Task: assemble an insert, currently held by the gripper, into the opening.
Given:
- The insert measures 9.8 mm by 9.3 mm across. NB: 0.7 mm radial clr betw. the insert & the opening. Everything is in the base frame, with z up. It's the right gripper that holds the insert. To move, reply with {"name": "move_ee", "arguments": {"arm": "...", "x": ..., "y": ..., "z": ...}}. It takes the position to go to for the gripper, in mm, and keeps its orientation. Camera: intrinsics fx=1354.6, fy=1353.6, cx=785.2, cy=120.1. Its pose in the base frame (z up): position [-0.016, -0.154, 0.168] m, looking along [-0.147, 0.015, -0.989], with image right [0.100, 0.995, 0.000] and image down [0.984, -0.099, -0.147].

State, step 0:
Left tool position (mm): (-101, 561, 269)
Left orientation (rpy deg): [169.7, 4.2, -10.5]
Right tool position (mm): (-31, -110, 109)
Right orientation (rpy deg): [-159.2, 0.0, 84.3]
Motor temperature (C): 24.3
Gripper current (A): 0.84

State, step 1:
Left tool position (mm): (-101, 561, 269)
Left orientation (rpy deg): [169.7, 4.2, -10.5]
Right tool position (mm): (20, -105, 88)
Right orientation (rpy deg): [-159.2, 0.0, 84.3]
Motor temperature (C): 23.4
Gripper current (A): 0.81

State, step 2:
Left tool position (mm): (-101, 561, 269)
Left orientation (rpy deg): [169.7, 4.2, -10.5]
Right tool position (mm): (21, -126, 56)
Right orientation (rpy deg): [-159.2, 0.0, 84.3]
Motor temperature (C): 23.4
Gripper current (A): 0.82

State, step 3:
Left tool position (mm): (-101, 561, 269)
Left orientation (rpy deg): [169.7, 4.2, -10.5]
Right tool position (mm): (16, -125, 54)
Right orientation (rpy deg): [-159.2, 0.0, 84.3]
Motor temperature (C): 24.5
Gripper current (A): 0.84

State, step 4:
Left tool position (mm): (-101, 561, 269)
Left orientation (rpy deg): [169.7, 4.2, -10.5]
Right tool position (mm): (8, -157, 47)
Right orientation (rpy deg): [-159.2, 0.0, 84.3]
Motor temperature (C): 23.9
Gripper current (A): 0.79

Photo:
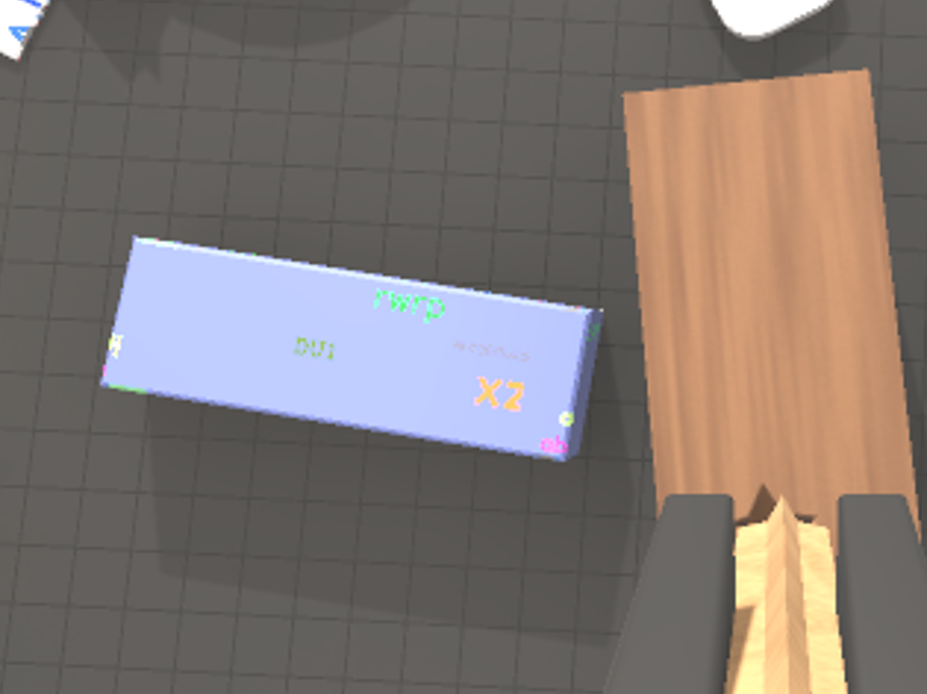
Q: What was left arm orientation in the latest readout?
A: [169.7, 4.2, -10.5]
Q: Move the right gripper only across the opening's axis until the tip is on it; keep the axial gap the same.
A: {"name": "move_ee", "arguments": {"arm": "right", "x": 11, "y": -159, "z": 47}}
